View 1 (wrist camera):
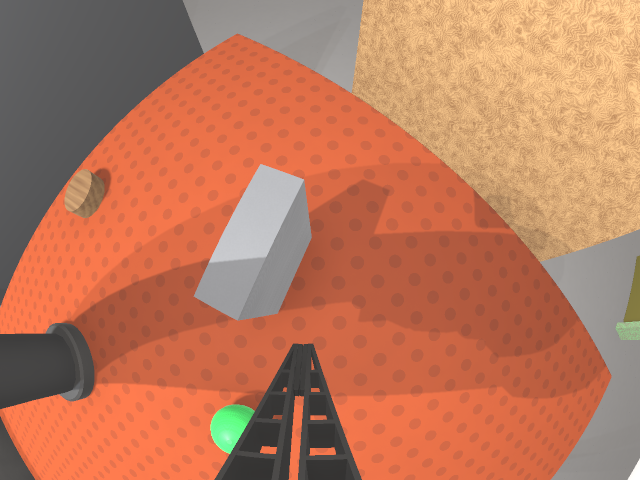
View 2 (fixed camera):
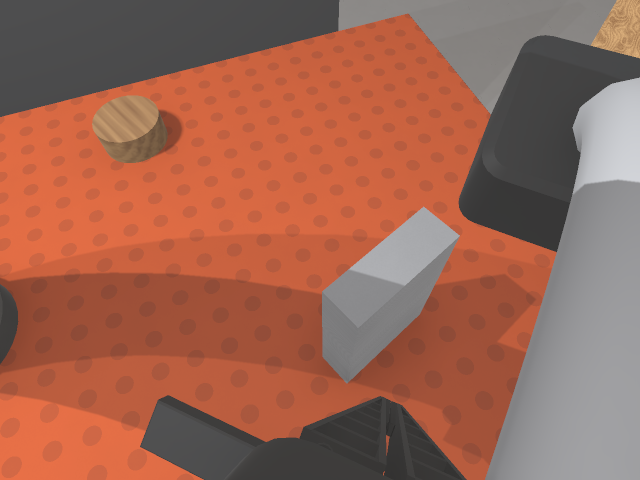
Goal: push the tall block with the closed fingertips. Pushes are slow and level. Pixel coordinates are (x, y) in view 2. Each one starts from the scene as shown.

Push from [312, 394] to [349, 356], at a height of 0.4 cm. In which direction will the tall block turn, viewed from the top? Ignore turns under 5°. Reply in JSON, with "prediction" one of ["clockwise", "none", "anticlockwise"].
{"prediction": "none"}

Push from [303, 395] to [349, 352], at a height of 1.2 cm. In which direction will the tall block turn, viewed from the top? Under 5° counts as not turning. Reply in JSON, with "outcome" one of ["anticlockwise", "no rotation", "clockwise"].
{"outcome": "no rotation"}
